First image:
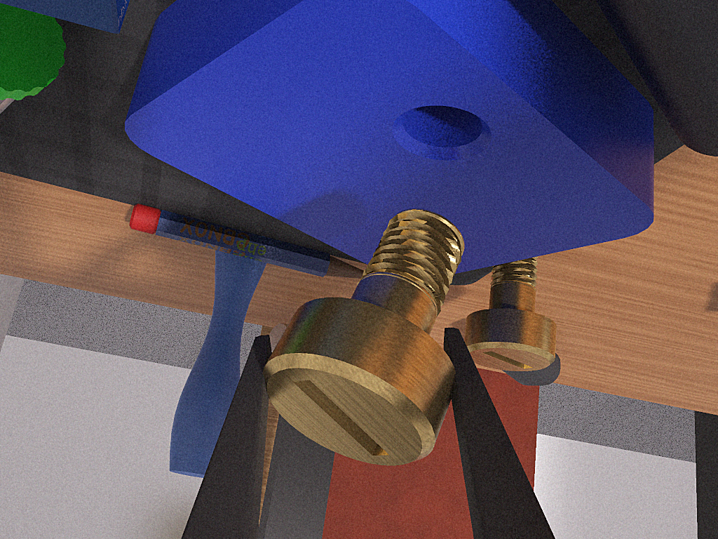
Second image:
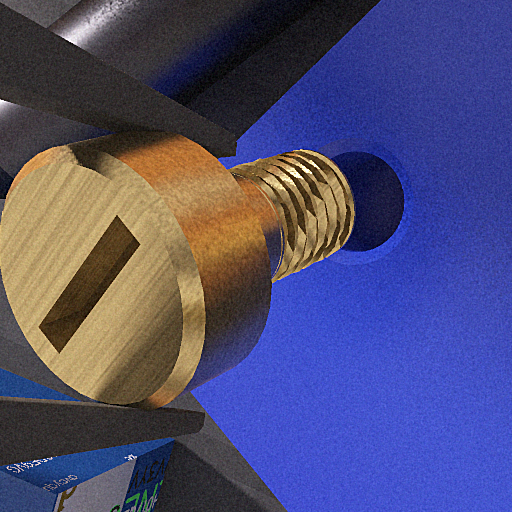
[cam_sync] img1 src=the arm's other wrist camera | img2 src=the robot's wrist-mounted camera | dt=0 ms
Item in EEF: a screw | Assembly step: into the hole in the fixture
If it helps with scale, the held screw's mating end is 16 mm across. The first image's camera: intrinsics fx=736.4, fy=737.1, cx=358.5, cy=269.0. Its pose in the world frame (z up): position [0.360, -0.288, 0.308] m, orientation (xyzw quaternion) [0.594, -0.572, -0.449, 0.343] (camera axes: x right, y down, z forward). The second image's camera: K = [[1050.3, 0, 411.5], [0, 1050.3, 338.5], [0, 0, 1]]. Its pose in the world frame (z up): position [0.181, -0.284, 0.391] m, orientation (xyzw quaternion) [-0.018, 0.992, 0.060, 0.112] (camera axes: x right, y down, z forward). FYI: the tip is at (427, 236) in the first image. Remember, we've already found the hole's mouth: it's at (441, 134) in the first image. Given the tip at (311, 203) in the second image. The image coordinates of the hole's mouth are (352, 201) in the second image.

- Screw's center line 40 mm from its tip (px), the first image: (348, 406)
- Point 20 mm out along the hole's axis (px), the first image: (431, 222)
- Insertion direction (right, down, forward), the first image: [0.14, -0.92, 0.36]
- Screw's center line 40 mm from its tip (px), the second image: (103, 281)
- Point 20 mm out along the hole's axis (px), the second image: (313, 200)
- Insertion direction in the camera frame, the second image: [0.22, -0.11, 0.97]
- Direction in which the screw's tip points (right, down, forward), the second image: [0.50, -0.32, 0.81]
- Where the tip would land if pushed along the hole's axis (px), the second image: (356, 204)
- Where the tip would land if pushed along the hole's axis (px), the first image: (439, 136)
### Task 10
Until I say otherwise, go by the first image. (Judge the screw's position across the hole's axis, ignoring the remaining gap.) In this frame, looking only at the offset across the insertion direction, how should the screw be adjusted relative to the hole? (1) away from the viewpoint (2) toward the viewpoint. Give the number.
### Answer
2
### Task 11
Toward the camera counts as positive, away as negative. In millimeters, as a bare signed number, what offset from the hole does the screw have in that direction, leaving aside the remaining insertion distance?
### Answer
-0.7
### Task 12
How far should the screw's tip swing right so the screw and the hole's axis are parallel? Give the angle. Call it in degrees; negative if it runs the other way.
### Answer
-14
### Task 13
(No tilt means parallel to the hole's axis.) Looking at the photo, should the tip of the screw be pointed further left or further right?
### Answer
It should be pointed further left.
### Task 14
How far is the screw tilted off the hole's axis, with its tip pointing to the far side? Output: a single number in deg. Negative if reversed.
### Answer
17
